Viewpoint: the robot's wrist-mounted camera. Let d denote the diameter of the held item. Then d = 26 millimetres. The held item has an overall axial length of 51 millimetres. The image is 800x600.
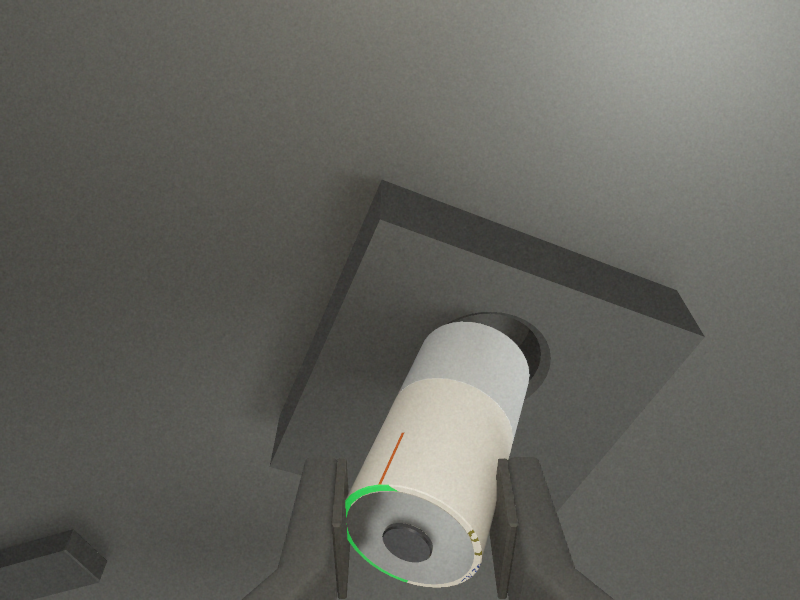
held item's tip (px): (473, 367)
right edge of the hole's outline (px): (542, 356)
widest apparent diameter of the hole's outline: 115 px
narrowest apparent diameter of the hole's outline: 86 px
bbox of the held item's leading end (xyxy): [420, 320, 529, 410]
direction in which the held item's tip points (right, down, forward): [0.32, -0.52, 0.79]
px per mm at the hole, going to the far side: 3.2
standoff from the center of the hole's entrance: 4.0 mm
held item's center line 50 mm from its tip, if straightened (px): (500, 556)
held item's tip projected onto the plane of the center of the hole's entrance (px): (471, 356)

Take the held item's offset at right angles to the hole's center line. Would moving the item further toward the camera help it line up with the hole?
No

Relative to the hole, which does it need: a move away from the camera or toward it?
away

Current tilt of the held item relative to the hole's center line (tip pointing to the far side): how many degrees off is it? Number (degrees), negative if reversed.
5

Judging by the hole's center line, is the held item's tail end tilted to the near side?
yes

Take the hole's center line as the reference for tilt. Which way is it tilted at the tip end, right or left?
right

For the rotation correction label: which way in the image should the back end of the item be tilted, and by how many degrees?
Right, 18°

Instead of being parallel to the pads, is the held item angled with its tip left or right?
right

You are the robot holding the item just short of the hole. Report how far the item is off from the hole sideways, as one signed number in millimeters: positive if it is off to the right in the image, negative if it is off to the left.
-2.7 mm
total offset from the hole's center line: 4.2 mm
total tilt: 18°
